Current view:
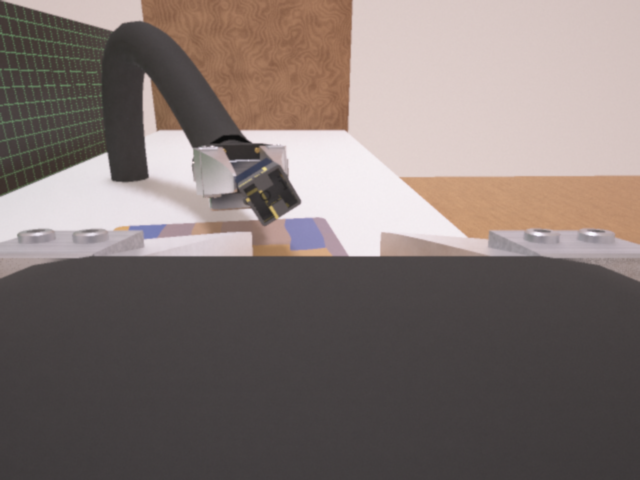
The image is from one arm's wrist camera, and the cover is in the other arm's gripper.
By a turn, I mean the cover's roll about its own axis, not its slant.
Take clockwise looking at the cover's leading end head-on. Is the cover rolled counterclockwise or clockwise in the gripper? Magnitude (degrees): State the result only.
Counterclockwise, 29 degrees
